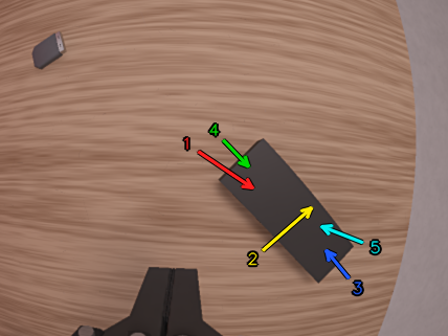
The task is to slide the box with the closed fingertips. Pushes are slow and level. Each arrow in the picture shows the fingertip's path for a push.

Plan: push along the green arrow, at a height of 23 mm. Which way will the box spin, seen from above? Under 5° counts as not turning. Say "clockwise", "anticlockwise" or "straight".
straight
